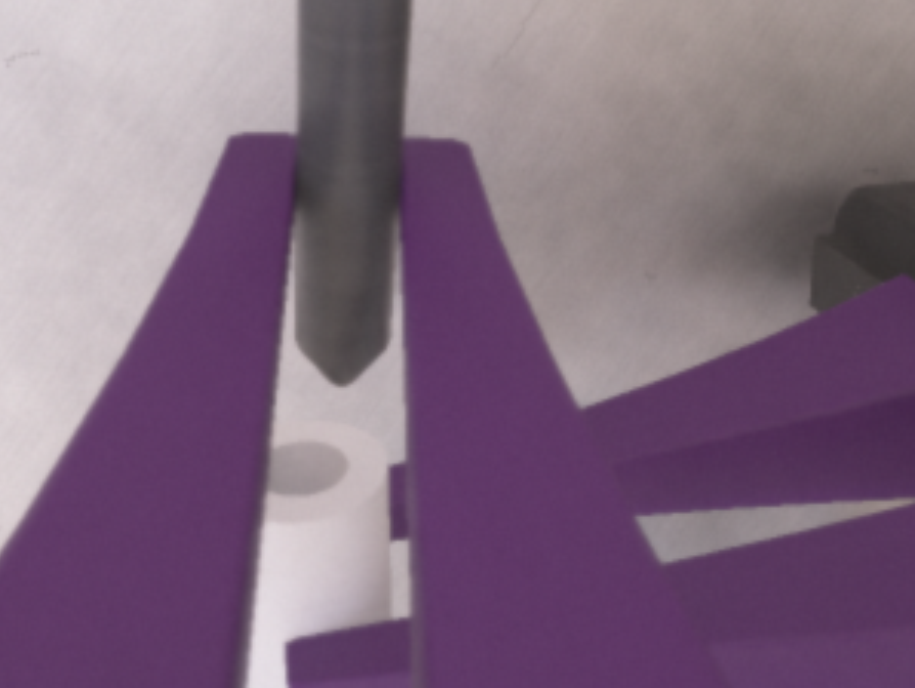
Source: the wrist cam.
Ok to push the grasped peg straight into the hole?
No. Tilt the grasped peg's rear end 3 degrees left and 16 degrees away from the camera, pivoting on its tip. Move the grasped peg 4.7 mm left and 2.9 mm away from the camera. Then push it straight in.
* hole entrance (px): (301, 467)
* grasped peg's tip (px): (341, 375)
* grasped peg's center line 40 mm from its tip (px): (354, 32)
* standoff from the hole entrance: 12.3 mm
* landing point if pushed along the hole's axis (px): (345, 480)
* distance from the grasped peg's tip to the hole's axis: 5.5 mm
